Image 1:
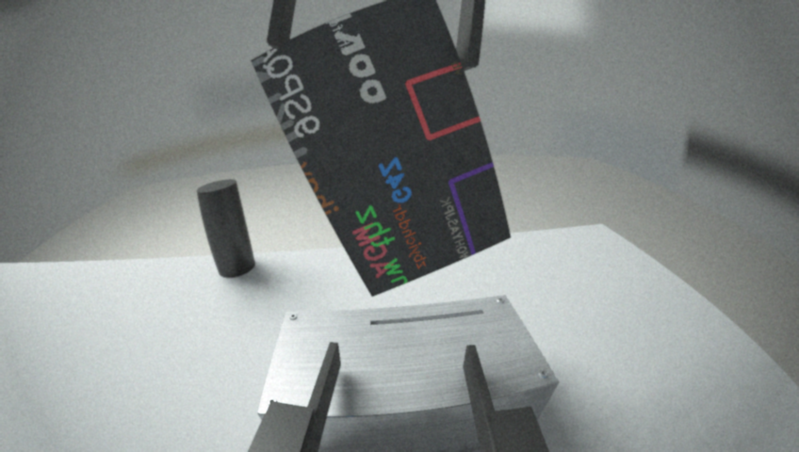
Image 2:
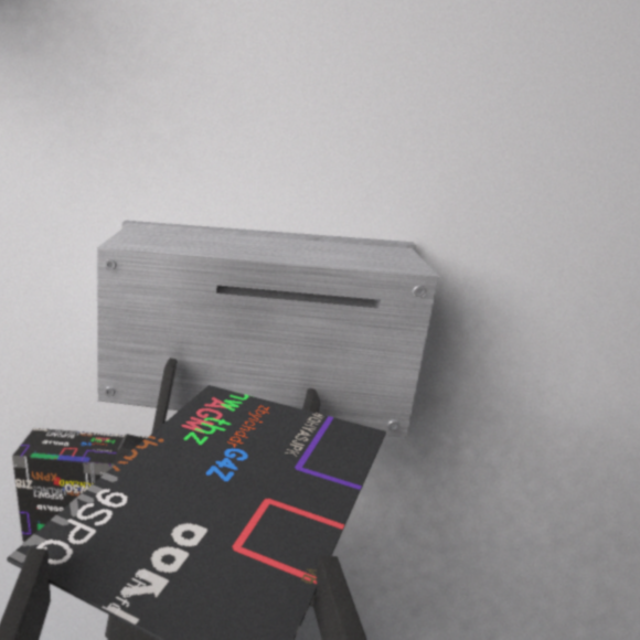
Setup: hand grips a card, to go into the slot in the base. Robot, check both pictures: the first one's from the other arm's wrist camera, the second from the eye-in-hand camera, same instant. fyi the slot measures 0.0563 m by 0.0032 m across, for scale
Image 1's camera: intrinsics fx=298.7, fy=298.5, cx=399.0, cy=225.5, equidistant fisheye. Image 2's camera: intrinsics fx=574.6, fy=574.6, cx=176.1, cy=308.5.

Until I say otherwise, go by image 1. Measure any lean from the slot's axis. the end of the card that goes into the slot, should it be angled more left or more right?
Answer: left
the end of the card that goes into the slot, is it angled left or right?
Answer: right
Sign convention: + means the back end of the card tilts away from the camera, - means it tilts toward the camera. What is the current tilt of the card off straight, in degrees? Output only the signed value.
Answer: -6
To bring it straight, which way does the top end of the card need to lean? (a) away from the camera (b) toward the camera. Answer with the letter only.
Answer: a
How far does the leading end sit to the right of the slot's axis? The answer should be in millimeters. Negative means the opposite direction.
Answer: 4.5
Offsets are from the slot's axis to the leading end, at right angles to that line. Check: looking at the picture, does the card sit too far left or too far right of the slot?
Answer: Too far right
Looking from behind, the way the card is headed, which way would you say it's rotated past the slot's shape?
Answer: Counterclockwise.
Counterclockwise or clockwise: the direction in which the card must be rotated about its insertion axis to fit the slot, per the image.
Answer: clockwise
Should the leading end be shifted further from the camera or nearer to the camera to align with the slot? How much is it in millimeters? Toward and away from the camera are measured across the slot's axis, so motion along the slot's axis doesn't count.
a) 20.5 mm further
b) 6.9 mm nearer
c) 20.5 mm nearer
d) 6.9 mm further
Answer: a
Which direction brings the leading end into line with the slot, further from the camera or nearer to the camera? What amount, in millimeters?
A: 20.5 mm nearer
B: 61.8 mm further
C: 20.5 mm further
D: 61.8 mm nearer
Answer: C
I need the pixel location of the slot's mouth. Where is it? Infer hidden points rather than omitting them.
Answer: (428, 318)
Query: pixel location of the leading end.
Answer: (442, 268)
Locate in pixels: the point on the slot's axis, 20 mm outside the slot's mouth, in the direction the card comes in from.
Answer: (430, 284)
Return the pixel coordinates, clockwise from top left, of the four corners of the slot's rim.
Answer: (370, 320), (482, 309), (484, 313), (370, 325)
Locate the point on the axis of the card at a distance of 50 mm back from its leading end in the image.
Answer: (388, 131)
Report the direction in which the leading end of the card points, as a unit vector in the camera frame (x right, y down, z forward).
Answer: [0.36, 0.83, 0.43]
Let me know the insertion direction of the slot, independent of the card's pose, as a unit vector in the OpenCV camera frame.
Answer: [0.02, 0.91, 0.41]
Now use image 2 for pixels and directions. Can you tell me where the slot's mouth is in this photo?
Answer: (296, 296)
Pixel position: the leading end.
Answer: (290, 407)
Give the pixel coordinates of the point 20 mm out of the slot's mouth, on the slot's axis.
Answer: (298, 315)
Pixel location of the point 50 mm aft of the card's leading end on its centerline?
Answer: (214, 502)
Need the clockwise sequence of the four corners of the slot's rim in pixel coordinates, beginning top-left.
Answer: (216, 285), (380, 299), (379, 308), (216, 293)
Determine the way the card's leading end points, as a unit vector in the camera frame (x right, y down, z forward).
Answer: [0.50, -0.28, 0.82]
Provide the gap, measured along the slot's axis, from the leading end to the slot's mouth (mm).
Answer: 42.1 mm
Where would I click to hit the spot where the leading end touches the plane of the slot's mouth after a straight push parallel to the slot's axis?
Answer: (288, 351)
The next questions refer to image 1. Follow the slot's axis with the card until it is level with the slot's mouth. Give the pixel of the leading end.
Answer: (436, 349)
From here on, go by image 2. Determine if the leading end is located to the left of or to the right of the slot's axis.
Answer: left
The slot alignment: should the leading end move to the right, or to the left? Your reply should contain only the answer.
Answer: right
